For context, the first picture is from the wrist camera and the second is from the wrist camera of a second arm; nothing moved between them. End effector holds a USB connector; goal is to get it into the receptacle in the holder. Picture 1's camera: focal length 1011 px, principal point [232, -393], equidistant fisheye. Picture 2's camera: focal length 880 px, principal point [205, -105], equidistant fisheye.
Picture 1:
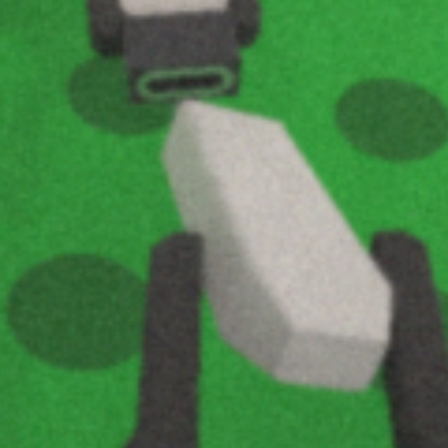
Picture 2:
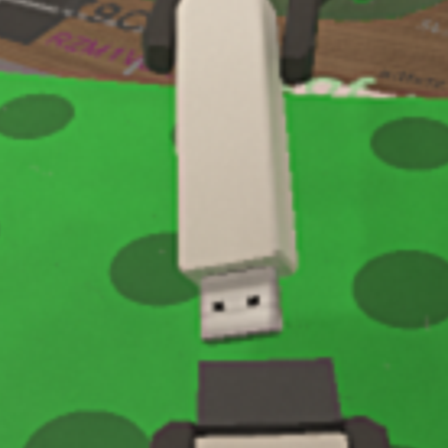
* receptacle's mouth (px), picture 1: [185, 83]
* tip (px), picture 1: [210, 115]
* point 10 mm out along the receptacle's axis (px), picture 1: [197, 154]
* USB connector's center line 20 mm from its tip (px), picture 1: [248, 195]
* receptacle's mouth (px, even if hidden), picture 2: [264, 382]
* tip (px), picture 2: [241, 338]
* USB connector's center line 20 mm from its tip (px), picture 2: [233, 161]
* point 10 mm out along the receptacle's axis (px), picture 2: [258, 313]
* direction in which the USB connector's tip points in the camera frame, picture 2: [0.02, 0.71, -0.71]
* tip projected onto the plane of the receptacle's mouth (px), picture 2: [243, 378]
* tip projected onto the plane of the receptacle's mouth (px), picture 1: [202, 77]
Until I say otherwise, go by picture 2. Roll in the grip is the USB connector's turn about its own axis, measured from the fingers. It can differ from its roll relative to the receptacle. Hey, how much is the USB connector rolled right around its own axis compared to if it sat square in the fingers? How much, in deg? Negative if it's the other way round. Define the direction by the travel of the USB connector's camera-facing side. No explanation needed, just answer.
-18.7
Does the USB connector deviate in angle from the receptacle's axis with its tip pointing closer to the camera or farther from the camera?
farther
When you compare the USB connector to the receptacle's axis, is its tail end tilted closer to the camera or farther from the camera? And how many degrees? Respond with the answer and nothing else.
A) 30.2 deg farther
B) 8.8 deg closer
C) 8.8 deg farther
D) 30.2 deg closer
D
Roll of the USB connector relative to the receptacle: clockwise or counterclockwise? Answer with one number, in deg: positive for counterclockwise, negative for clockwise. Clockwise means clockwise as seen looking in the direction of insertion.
-22.6
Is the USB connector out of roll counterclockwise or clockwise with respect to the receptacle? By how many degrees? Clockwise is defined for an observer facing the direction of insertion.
22.6 deg clockwise
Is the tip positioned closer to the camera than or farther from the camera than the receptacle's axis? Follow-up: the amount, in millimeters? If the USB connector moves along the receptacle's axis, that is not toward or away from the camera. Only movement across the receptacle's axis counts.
0.9 mm closer
